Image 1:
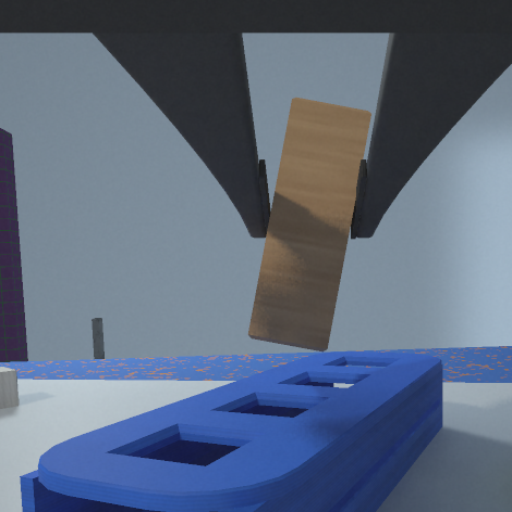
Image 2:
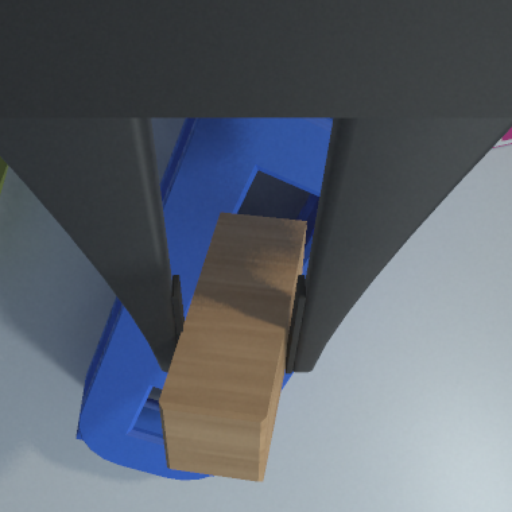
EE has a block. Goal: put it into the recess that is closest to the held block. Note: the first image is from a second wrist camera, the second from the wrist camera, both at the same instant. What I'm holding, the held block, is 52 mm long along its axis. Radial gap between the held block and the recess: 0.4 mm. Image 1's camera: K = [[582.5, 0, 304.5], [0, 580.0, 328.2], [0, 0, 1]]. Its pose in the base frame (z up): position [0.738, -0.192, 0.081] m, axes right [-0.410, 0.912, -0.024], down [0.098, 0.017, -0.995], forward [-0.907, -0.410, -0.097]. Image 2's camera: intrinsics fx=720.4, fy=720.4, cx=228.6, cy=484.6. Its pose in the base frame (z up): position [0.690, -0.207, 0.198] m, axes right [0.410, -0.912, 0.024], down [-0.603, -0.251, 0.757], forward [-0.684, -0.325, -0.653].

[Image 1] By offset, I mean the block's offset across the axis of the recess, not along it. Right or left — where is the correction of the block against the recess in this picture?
Left
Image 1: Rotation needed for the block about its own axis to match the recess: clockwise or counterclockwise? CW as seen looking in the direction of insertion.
clockwise
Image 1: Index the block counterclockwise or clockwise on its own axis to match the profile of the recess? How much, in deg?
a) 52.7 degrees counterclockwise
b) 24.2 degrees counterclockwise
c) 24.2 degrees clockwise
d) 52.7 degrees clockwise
c
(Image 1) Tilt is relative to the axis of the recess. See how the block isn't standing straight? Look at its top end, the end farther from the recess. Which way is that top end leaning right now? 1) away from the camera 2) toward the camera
1
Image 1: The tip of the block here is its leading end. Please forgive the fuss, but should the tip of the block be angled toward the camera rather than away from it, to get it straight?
No
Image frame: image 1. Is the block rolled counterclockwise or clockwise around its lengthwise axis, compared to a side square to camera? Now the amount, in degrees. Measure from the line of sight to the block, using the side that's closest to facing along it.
0.9 degrees clockwise
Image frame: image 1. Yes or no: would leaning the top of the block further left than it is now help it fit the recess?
yes
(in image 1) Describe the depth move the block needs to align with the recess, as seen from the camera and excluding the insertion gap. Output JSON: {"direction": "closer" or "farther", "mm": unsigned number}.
{"direction": "farther", "mm": 2.5}
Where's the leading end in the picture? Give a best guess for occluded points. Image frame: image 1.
(287, 344)
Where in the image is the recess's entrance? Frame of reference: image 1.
(272, 403)
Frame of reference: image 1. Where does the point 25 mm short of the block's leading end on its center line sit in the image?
(308, 235)
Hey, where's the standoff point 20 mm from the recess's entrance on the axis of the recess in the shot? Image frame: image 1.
(269, 317)
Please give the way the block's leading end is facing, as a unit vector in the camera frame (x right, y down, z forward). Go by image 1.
[-0.18, 0.98, 0.01]
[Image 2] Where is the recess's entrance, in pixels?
(277, 225)
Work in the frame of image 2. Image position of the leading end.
(262, 251)
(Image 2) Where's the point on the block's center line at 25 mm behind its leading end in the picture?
(241, 334)
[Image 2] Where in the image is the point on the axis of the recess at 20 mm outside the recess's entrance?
(283, 277)
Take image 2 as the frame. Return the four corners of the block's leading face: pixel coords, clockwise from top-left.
(225, 213), (303, 221), (297, 286), (225, 277)
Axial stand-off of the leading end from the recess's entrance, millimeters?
14.2 mm
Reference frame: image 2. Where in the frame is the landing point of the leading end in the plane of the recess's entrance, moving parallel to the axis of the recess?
(259, 215)
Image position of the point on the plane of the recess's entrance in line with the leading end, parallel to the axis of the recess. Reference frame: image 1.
(289, 405)
